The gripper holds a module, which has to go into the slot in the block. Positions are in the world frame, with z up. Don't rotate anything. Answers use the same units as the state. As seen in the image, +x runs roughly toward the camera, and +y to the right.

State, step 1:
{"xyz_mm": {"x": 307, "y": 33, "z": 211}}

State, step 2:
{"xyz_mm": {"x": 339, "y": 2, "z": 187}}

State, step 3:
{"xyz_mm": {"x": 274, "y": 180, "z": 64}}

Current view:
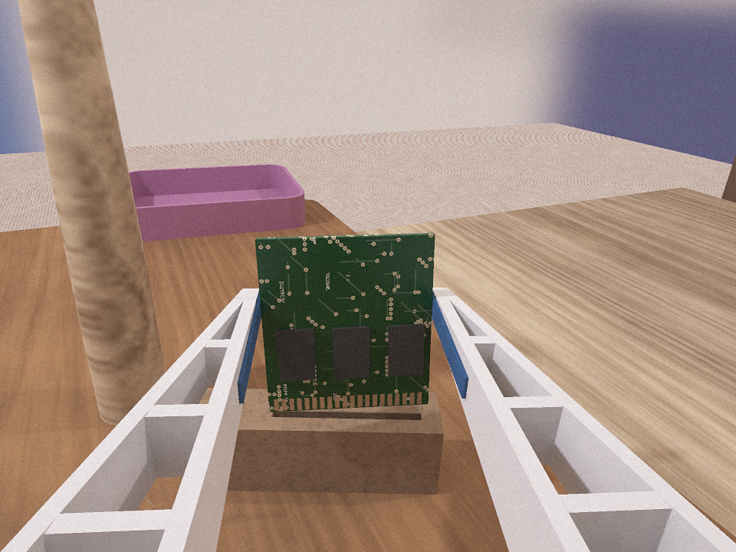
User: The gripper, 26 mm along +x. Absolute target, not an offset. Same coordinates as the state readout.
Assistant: {"x": 300, "y": 180, "z": 64}
